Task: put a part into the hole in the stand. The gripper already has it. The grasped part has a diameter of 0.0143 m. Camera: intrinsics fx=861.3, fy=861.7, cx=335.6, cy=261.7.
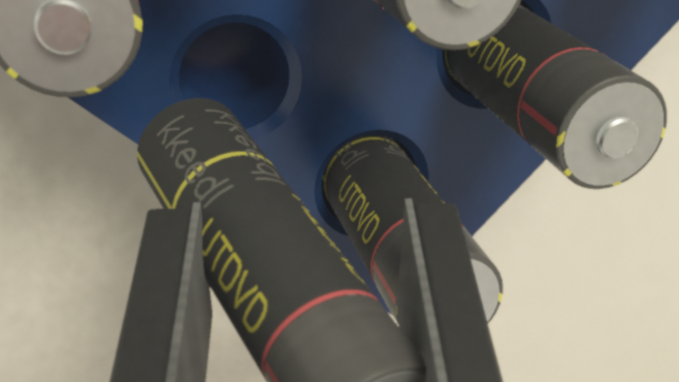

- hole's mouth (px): (236, 81)
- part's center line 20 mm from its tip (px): (250, 234)
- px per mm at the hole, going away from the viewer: 6.8
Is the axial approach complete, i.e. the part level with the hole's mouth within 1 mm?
no
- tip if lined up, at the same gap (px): (249, 107)
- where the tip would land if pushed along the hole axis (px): (180, 116)
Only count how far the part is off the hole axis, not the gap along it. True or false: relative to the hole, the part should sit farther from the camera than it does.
False
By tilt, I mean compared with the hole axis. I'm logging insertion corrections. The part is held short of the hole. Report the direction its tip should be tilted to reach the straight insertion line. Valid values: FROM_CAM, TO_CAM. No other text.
FROM_CAM
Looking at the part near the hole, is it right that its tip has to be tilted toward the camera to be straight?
No
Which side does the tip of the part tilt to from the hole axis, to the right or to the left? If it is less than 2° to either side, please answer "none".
left
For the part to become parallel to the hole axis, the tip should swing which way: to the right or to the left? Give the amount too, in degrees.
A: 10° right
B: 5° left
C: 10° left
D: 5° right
A
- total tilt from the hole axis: 18°
